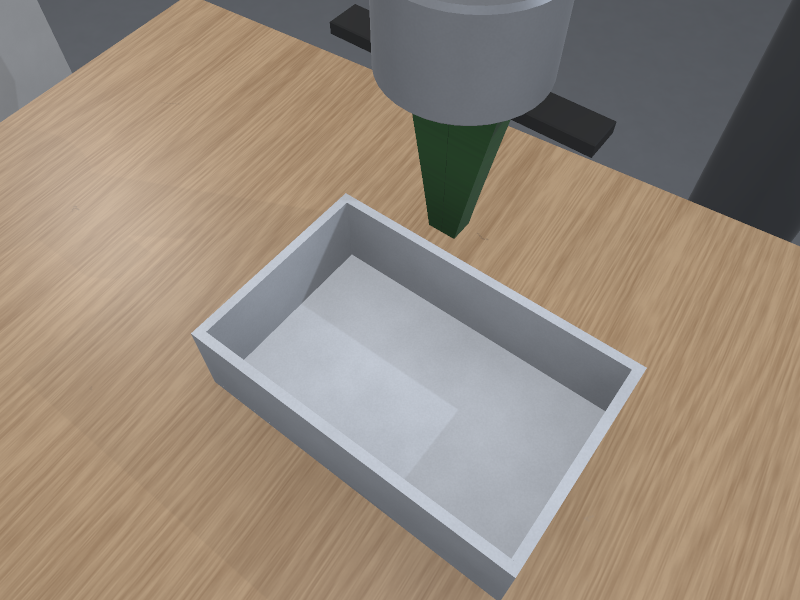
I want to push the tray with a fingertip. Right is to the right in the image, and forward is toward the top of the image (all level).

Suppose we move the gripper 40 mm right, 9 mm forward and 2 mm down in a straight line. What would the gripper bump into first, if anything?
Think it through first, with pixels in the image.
Path of the gripper's tip: [448, 225] to [530, 214]
Height above the table: 13 mm to 11 mm
Nothing is in the way.
Answer: Nothing
